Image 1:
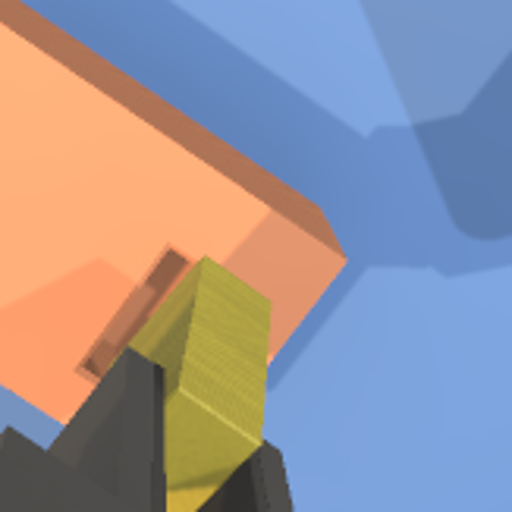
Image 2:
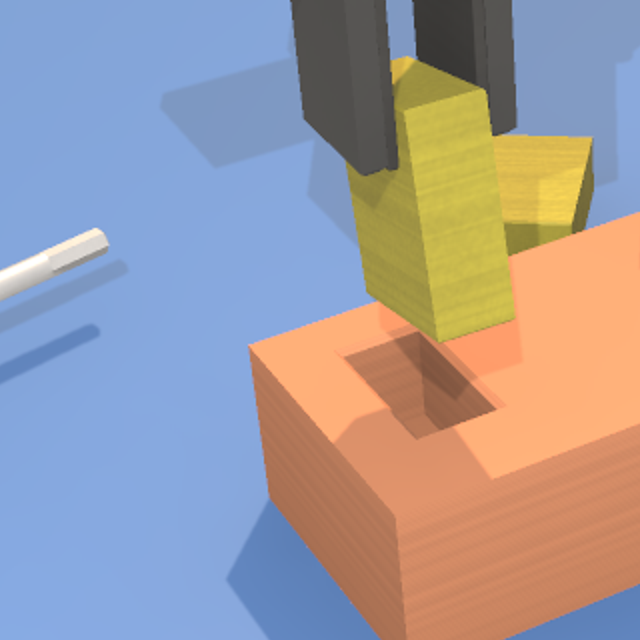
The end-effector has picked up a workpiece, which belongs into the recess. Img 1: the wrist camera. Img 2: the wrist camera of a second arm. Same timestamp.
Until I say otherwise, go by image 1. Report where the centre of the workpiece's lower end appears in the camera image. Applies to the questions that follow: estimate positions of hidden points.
(188, 333)
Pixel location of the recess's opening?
(158, 332)
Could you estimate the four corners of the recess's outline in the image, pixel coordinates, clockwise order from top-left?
(169, 249), (235, 294), (146, 412), (81, 369)
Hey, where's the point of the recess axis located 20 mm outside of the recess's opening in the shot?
(157, 401)
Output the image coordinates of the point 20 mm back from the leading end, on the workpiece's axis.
(168, 437)
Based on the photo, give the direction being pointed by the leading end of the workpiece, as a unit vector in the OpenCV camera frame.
[0.13, -0.32, 0.94]
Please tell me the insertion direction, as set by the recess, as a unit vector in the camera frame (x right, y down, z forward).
[0.00, -0.18, 0.98]
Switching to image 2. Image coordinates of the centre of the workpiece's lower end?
(439, 307)
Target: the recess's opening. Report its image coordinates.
(418, 377)
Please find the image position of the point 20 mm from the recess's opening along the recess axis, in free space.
(406, 235)
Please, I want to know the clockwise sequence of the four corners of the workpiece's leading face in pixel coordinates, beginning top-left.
(366, 295), (440, 272), (516, 320), (438, 345)
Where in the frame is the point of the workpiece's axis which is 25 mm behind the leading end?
(408, 97)
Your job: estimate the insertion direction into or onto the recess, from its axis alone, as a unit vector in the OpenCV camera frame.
[0.08, 0.81, 0.58]
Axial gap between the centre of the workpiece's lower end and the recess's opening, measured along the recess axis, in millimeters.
13.7 mm
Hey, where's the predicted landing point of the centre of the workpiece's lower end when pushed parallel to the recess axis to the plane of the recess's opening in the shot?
(446, 404)
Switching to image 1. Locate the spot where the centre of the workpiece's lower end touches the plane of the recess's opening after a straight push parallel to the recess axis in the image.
(186, 291)
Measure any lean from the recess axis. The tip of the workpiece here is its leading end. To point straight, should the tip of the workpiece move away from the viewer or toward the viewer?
away
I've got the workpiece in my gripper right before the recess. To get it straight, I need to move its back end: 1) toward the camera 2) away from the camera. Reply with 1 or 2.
1
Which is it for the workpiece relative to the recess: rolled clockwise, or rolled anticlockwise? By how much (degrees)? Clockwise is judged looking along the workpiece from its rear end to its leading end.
Clockwise, 1°
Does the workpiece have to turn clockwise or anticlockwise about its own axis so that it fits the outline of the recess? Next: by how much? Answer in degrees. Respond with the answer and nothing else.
Anticlockwise, 1°
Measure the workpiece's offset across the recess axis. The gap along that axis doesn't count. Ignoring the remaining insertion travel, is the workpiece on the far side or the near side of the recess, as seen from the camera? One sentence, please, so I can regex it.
It is on the near side.
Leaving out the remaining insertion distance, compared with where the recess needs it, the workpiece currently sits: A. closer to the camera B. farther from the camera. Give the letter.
A
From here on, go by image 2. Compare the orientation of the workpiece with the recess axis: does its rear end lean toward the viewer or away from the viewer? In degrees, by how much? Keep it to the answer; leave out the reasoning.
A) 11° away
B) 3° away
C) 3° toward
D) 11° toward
A
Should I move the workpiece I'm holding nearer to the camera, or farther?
I should move it farther.
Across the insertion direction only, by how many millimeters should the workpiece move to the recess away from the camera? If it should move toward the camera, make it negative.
+6.0 mm
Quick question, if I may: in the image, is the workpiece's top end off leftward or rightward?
It is off 4° leftward.
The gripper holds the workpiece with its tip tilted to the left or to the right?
The tip is tilted to the right.
